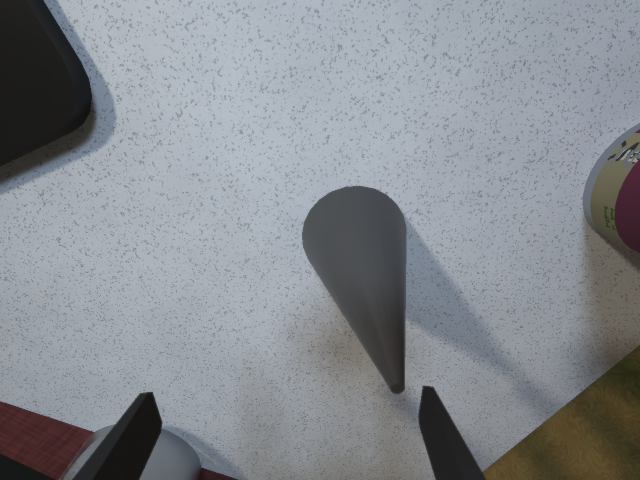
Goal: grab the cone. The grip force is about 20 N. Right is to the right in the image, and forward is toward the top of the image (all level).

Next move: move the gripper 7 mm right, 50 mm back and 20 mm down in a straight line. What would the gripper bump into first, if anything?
Nothing
